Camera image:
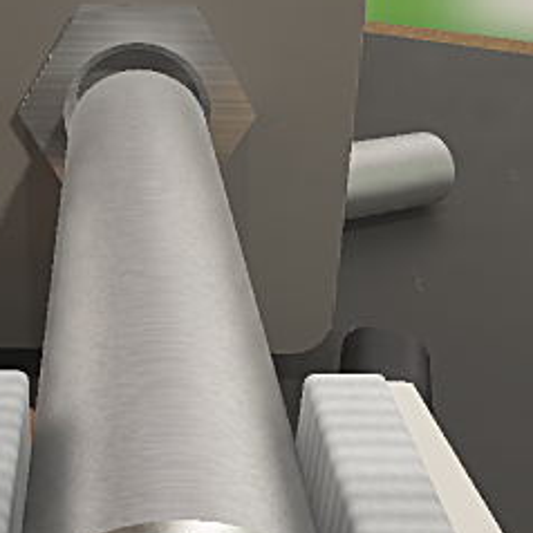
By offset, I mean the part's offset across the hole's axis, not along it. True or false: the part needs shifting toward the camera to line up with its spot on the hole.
True
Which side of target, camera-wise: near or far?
Far.
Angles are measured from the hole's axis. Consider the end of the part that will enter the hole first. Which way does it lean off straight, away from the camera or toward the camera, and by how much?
Toward the camera, 7°
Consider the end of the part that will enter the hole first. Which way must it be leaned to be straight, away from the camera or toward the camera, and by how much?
Away from the camera, 7°
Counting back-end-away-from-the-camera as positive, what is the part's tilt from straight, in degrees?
7 degrees
